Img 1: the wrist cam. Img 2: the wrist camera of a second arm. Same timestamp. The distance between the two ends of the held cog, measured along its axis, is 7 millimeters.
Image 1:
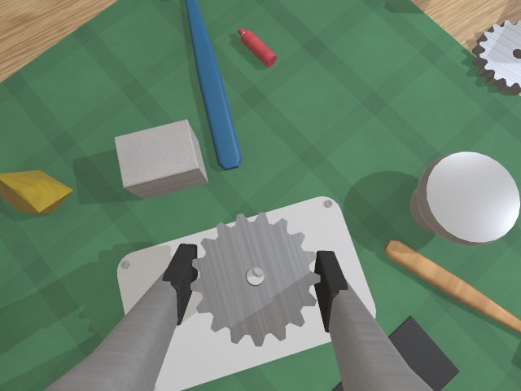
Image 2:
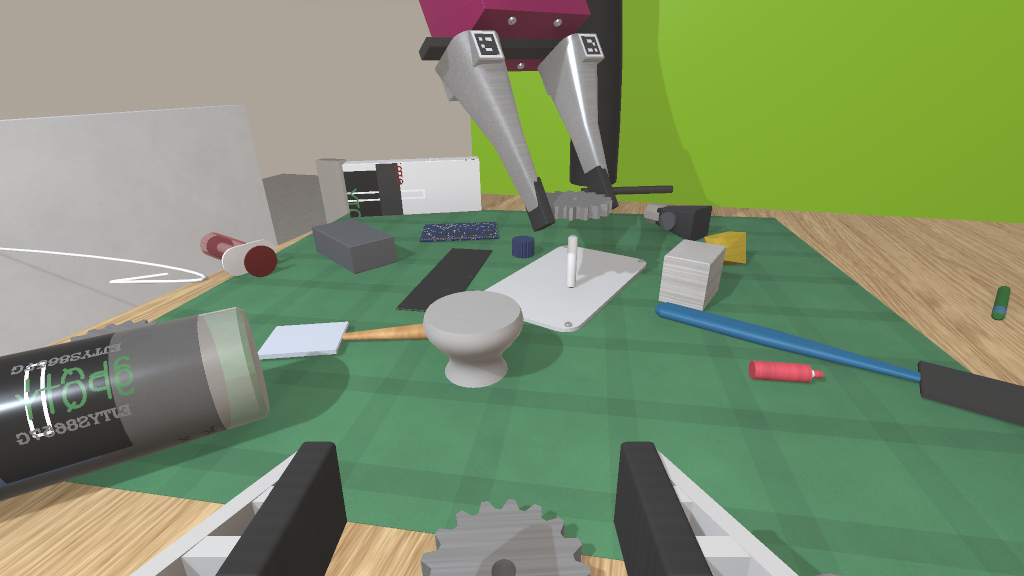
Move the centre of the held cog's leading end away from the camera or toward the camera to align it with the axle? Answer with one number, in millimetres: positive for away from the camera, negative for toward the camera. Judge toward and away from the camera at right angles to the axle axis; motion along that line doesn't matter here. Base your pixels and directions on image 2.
-2
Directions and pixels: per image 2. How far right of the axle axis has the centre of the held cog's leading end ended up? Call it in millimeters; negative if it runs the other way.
-1
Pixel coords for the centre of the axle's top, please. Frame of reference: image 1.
(258, 270)
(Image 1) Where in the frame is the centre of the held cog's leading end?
(255, 275)
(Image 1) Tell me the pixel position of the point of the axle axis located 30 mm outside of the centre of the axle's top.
(258, 271)
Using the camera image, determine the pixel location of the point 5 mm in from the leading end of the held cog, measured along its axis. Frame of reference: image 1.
(255, 276)
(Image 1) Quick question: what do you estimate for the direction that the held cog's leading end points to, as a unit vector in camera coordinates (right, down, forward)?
[0.02, 0.21, 0.98]
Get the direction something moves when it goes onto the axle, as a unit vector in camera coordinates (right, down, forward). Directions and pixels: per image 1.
[0.00, 0.21, 0.98]
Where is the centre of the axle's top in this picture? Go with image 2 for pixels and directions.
(572, 236)
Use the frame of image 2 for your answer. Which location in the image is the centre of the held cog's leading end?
(573, 210)
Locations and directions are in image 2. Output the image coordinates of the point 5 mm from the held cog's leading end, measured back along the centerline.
(573, 202)
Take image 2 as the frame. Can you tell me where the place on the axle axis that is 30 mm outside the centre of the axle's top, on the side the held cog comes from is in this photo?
(574, 188)
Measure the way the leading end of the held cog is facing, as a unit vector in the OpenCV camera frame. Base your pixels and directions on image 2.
[0.00, 0.91, 0.40]
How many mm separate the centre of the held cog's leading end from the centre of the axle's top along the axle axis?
16 mm
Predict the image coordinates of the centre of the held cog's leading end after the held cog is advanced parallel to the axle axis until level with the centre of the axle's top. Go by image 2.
(572, 235)
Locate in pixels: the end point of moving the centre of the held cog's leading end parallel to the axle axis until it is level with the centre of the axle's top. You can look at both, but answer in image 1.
(256, 274)
